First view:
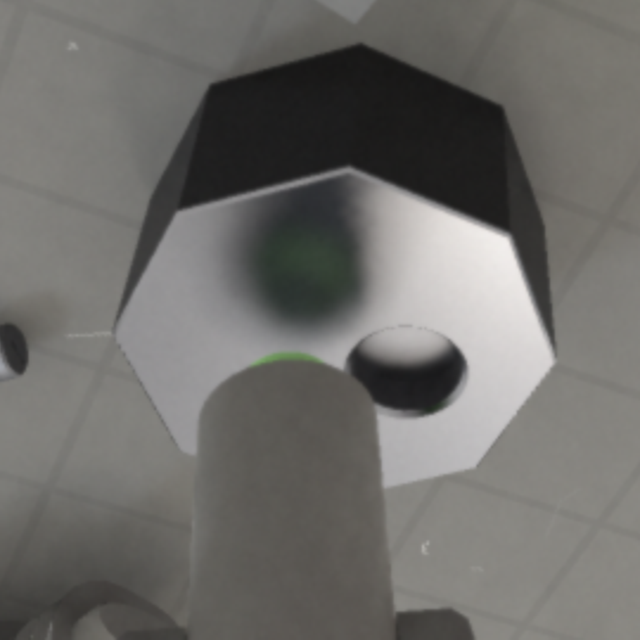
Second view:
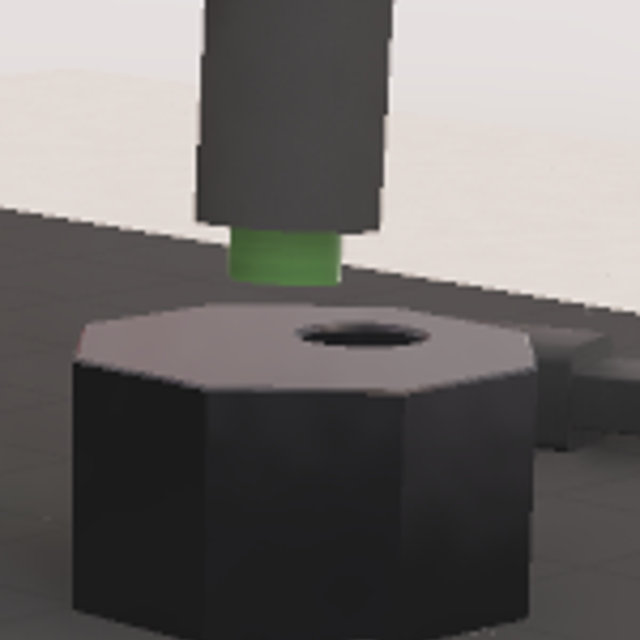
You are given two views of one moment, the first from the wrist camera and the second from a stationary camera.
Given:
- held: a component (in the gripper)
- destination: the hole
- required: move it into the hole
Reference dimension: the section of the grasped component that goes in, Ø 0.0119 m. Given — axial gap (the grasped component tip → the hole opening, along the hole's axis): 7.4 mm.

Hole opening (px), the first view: x=406, y=373
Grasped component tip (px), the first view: x=287, y=389
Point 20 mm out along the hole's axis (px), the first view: x=401, y=503
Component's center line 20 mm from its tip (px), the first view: x=290, y=528
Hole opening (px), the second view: x=361, y=334
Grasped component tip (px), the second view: x=284, y=281
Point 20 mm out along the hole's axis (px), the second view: x=366, y=145
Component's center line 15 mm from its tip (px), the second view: x=291, y=134
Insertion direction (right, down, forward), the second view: [-0.02, 0.93, 0.37]
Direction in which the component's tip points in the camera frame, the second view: [-0.05, 0.96, 0.28]
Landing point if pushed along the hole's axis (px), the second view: x=282, y=352
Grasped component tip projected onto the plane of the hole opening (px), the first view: x=293, y=344
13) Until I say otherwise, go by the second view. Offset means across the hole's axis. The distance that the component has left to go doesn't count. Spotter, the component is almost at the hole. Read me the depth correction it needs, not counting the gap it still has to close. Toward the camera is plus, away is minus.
-11.2 mm
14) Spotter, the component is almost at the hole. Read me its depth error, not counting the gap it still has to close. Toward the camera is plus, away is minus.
+11.2 mm
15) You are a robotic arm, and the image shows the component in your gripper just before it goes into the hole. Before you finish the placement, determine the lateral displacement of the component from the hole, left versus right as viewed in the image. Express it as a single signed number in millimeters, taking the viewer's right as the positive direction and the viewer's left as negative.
-8.4 mm
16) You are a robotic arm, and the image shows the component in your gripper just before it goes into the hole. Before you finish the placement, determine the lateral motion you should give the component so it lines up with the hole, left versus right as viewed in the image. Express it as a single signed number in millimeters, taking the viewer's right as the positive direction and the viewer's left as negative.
+8.4 mm
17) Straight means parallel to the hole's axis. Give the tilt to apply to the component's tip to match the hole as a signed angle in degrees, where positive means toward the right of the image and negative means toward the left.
+2°
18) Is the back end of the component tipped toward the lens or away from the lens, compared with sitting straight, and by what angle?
Away from the lens, 6°
